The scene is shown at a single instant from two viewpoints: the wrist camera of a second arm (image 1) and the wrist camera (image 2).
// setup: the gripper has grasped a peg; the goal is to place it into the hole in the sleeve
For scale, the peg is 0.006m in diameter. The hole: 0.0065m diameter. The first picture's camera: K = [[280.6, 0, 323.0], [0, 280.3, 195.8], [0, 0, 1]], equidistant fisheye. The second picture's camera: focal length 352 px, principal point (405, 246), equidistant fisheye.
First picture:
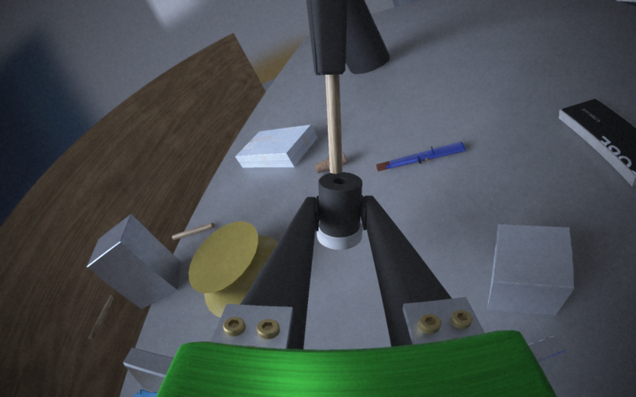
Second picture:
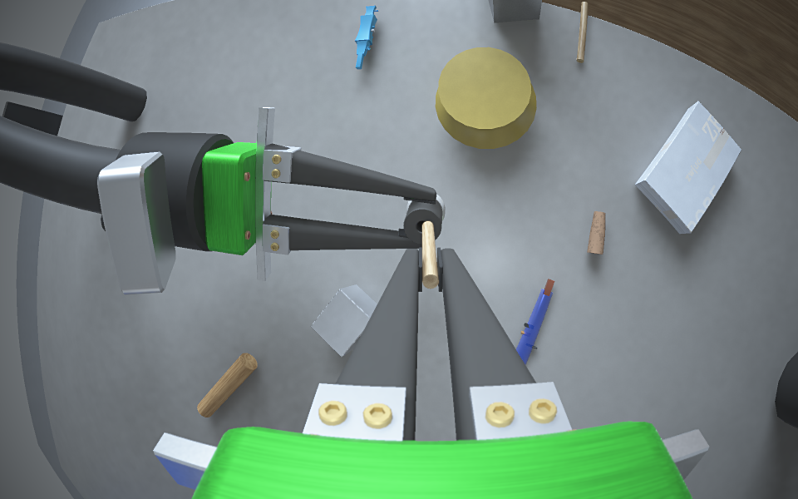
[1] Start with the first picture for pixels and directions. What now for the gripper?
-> Tilt the peg's tail end 4 deg closer to the camera, pivoting on its leading end. Shift the peg 2.0 mm right and 2.8 mm closer to the camera. Then slide it straight in.
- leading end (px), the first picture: (336, 171)
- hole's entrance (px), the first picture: (340, 180)
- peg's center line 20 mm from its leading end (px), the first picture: (334, 129)
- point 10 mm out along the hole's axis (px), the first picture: (340, 160)
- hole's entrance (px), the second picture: (422, 226)
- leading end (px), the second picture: (427, 226)
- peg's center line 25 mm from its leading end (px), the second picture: (428, 244)
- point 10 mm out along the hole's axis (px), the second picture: (421, 233)
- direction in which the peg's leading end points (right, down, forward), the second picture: [0.04, -0.38, 0.93]
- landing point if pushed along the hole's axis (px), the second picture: (428, 224)
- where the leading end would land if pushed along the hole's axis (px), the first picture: (336, 178)
